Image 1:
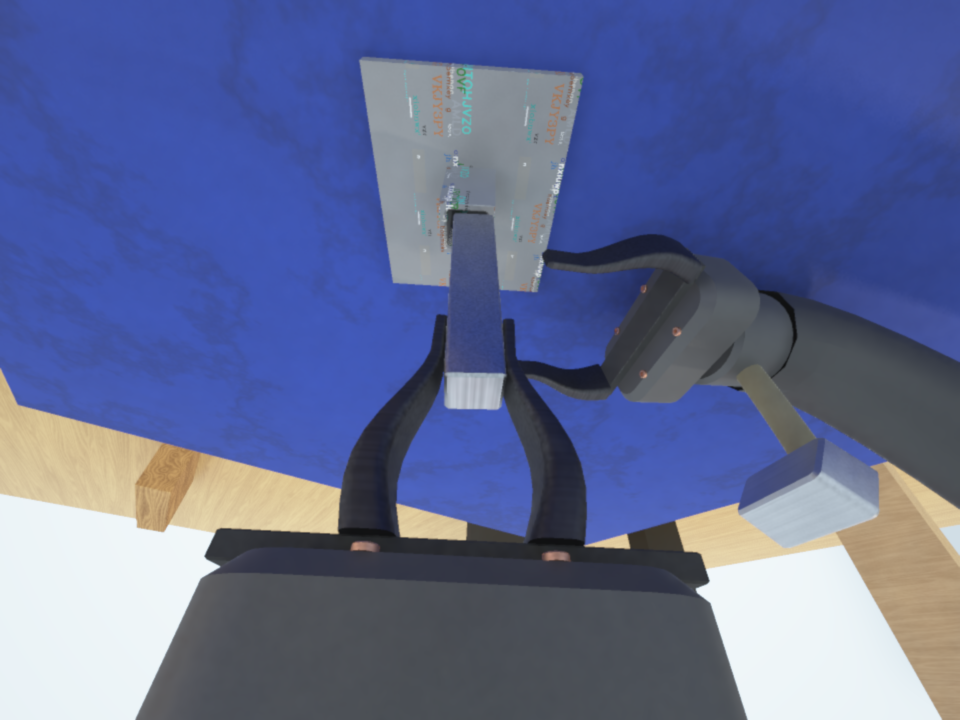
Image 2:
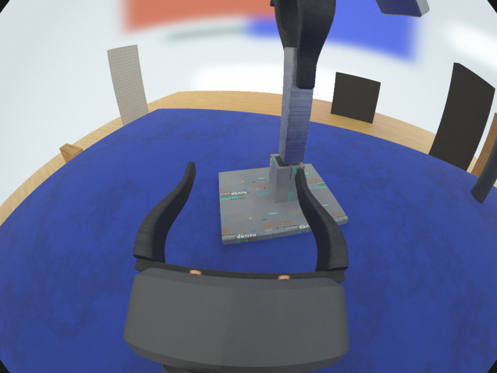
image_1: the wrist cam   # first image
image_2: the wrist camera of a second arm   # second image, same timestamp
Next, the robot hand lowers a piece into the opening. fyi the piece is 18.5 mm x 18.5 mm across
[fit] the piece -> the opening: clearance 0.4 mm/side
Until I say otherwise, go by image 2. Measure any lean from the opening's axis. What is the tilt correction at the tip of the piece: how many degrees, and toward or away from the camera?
3° toward the camera
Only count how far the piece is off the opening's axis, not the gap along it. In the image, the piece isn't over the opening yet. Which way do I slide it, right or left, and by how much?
Left, 3 mm
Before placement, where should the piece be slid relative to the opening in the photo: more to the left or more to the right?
It should be slid more to the left.
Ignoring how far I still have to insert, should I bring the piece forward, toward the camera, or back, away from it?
I should bring it back.
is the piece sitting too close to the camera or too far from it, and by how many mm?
too close to the camera, 2 mm
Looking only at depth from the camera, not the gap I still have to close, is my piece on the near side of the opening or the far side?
It's on the near side.
